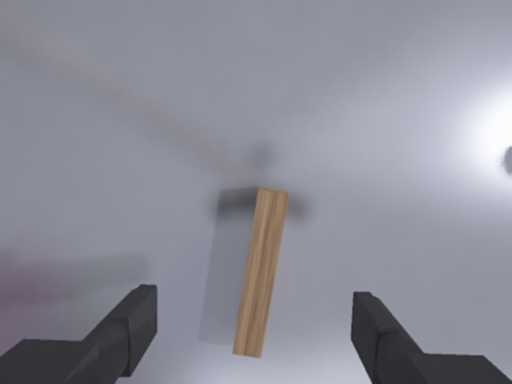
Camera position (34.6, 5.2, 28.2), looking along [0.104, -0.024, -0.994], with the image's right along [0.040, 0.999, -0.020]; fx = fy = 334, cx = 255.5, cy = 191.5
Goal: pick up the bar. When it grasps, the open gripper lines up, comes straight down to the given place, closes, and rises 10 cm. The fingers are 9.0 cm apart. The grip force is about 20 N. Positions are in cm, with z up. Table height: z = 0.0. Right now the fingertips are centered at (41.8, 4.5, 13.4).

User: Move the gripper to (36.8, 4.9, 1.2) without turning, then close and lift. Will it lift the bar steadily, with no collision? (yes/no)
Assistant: yes

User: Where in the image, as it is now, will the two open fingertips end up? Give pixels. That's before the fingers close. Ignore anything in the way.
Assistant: (204, 182) and (315, 185)

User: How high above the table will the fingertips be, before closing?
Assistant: 1.2 cm

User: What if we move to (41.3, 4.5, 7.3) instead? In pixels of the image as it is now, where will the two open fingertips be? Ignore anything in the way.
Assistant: (186, 258) and (326, 263)

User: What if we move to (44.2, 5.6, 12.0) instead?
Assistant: (190, 341) and (366, 347)
